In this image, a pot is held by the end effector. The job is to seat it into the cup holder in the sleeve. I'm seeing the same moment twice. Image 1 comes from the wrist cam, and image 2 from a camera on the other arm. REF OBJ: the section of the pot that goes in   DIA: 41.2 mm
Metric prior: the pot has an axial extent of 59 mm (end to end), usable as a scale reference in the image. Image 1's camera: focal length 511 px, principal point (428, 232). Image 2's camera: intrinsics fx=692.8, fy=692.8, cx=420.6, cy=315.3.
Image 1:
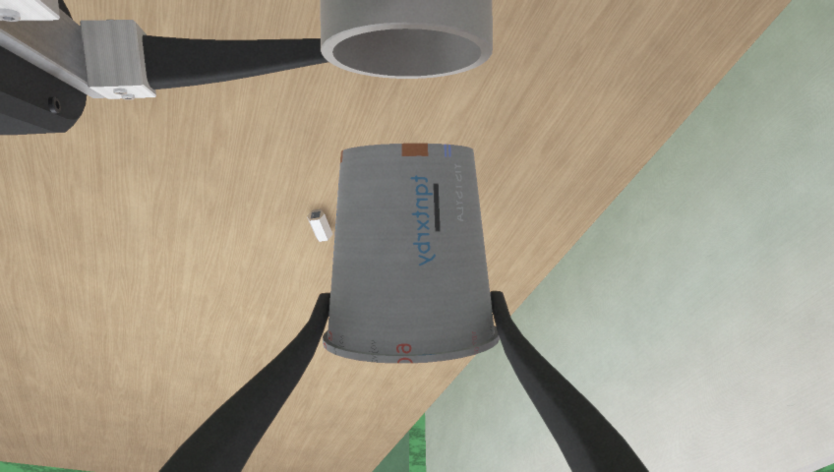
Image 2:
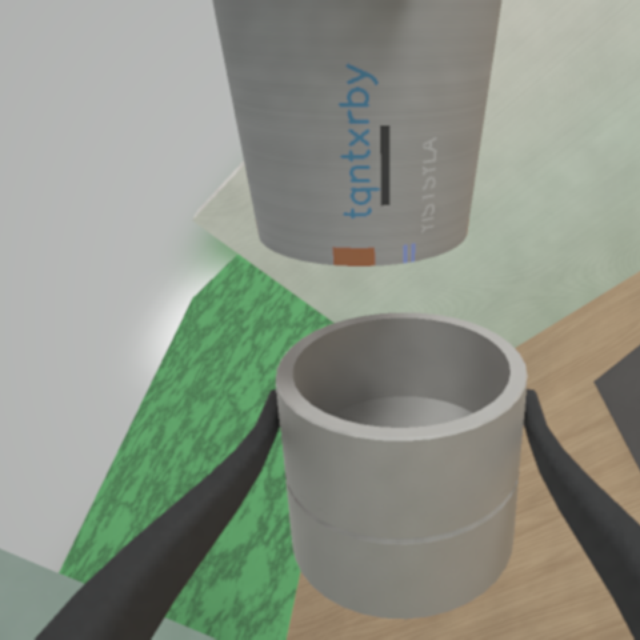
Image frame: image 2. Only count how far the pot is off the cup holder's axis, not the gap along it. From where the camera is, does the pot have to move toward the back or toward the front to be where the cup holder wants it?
back
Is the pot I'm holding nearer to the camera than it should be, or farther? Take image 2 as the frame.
It's nearer than it should be.
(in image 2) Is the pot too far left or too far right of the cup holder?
left
